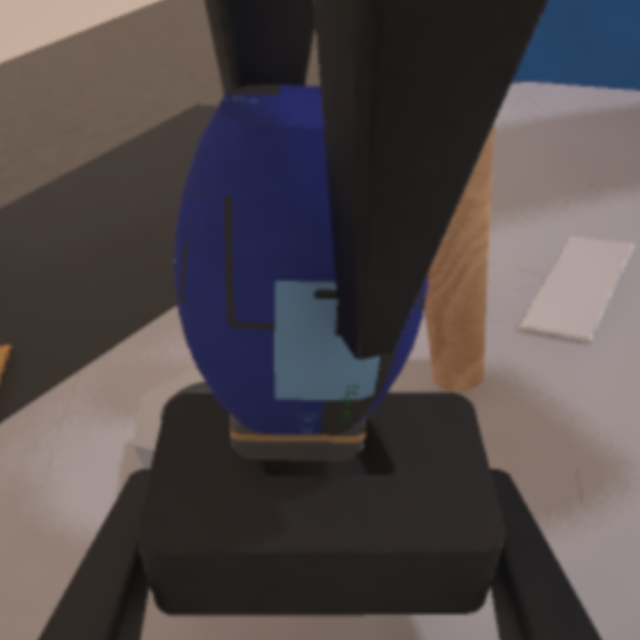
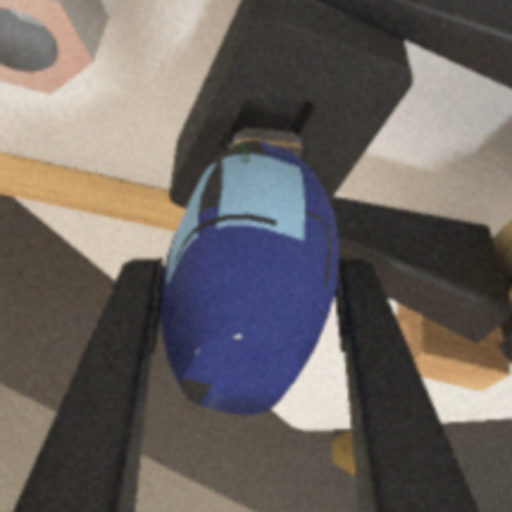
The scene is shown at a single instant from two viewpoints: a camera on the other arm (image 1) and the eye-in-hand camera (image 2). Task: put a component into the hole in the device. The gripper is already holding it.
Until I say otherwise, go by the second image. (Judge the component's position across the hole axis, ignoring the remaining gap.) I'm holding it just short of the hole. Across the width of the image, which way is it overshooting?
To the left.

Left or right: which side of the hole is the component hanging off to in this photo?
left

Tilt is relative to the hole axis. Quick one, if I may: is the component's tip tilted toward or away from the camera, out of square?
Away

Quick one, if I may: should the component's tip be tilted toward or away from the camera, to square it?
Toward

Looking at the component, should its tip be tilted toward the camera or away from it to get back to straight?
toward

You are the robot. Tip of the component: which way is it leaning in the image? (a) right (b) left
a

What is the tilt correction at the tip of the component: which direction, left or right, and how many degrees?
Left, 2°

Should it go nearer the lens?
Yes

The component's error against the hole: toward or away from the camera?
Away

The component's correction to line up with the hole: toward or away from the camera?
Toward
